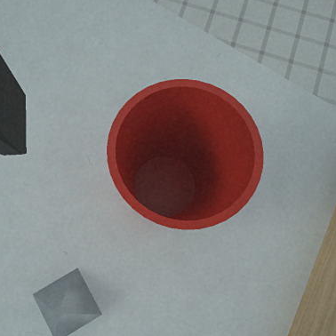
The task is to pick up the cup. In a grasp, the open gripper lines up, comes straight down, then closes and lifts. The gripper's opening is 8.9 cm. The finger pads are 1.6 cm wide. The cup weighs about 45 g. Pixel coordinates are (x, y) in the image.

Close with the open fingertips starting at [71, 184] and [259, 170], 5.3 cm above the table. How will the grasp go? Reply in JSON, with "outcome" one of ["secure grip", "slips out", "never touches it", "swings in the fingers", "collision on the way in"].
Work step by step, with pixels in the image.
Way in: clear.
The fingers overlap it by 2.8 cm from their tips.
Width at the pads: 6.2 cm
Once gripped, the pads press on it head-on.
Weight: about 45 g
Center of mass: [171, 173], 0.6 cm horizontally from the middle of where it's gripped
The pads can hold that.
Answer: {"outcome": "secure grip"}
